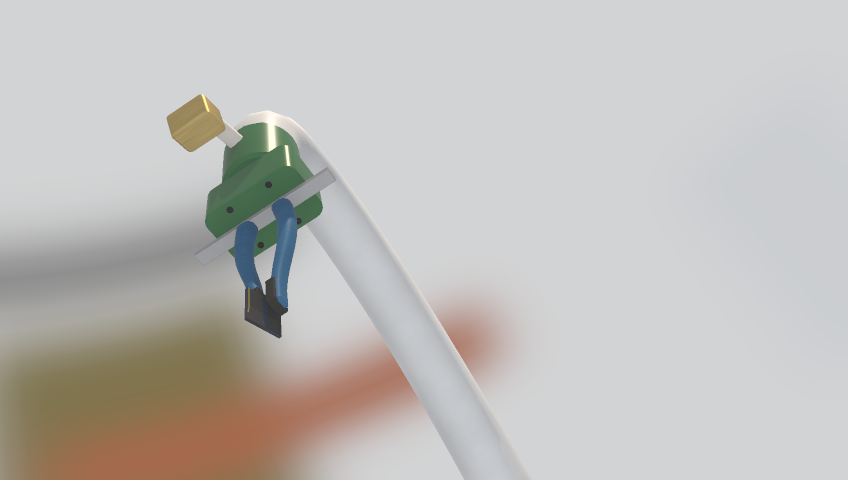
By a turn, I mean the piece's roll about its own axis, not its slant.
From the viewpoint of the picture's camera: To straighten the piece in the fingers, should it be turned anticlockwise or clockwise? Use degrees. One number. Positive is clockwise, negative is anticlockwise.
18.1
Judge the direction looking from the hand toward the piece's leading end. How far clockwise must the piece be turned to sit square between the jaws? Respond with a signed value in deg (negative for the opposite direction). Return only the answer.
-18.1
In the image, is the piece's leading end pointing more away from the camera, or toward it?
toward
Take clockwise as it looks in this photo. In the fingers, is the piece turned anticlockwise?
yes
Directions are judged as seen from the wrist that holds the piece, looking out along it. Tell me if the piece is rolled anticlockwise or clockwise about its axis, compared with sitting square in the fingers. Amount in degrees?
18.1° clockwise
